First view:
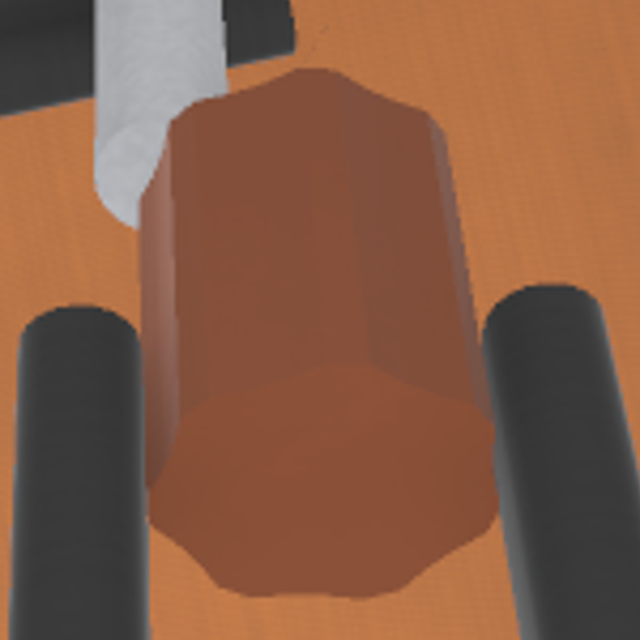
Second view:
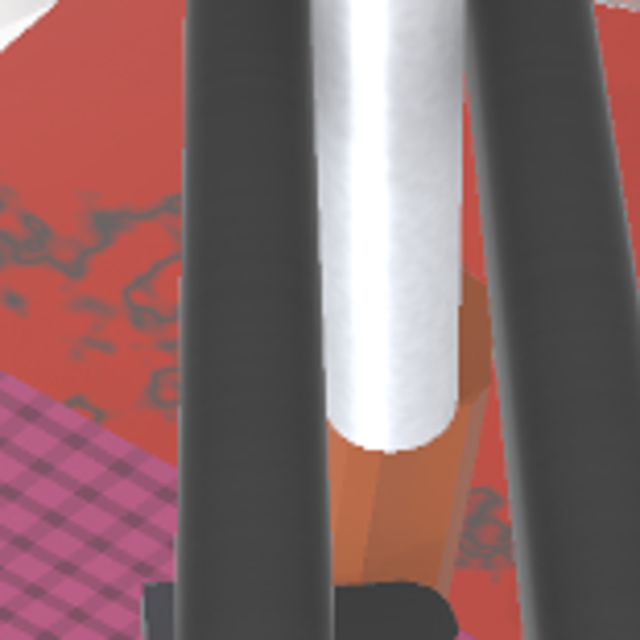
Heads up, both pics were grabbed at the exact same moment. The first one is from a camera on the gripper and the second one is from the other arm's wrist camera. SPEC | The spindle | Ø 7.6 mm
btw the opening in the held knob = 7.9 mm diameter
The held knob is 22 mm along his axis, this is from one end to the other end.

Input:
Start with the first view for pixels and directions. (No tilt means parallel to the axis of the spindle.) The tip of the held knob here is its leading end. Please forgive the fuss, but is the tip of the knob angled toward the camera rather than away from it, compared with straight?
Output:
Yes
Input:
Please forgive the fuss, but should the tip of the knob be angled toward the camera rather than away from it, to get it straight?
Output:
No
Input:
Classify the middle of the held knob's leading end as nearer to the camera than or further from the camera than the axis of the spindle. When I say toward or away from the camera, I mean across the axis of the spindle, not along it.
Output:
further
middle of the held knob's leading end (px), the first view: (298, 190)
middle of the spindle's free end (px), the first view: (164, 176)
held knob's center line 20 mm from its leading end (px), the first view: (324, 466)
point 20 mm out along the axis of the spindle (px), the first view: (172, 416)
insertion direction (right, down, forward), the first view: [-0.07, -0.60, 0.80]
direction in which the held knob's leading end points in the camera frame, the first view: [-0.07, -0.69, 0.72]
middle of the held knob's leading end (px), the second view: (362, 316)
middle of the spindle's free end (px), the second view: (390, 397)
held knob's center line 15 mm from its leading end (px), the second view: (337, 483)
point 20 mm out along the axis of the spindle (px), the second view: (391, 614)
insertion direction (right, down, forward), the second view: [0.00, -0.82, -0.58]
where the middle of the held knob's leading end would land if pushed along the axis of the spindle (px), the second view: (361, 304)
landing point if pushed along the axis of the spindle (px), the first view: (297, 179)
